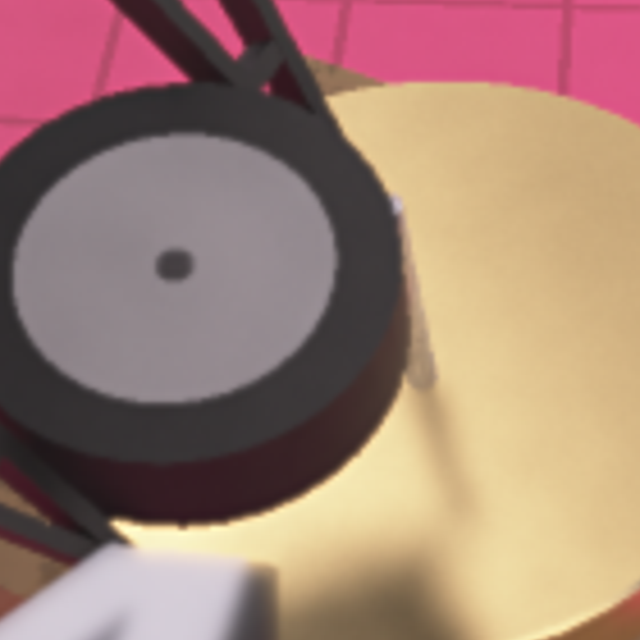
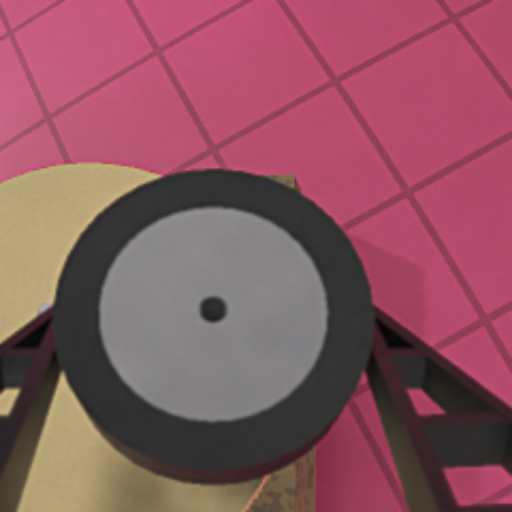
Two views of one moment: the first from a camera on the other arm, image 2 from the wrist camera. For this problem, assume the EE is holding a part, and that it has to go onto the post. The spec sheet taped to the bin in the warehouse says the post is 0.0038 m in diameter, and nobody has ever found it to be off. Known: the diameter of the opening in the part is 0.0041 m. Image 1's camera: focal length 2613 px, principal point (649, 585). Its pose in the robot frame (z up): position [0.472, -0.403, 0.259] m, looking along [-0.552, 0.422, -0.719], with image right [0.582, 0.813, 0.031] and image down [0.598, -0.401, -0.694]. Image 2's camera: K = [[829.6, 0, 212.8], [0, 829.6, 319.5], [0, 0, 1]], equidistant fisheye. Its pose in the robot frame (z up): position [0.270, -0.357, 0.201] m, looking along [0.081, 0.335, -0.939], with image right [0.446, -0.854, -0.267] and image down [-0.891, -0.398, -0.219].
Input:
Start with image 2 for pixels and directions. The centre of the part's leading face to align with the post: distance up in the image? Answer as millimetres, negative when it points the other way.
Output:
6
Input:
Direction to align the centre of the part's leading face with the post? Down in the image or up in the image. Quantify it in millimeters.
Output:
6 mm up
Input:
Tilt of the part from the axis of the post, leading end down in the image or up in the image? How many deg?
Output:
7.2 degrees down
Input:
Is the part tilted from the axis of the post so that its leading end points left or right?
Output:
left
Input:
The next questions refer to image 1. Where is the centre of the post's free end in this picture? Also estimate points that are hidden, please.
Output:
(385, 201)
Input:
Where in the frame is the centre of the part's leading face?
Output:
(194, 341)
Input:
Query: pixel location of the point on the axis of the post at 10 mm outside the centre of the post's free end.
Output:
(372, 138)
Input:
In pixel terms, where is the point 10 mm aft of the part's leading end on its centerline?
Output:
(180, 288)
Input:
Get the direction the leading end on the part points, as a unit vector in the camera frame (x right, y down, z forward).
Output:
[-0.02, 0.46, 0.89]
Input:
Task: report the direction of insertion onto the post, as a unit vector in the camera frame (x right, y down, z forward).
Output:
[0.06, 0.56, 0.83]
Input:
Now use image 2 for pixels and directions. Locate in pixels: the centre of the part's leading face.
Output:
(213, 341)
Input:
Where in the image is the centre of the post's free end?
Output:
(46, 311)
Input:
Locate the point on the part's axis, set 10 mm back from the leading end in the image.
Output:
(213, 319)
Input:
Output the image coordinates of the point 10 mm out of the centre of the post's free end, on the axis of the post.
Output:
(30, 297)
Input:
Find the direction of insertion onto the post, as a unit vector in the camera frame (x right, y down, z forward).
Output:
[0.08, 0.22, 0.97]
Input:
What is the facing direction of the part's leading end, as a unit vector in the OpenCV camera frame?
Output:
[0.00, 0.34, 0.94]
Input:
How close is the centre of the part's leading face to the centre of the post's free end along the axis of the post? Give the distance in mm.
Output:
4 mm
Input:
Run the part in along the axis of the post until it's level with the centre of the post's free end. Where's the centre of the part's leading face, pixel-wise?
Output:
(215, 346)
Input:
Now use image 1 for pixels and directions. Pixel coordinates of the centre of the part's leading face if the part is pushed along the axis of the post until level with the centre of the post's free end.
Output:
(202, 366)
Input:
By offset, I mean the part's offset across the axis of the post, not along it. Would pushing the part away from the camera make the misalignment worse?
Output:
No
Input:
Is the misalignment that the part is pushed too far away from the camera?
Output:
No
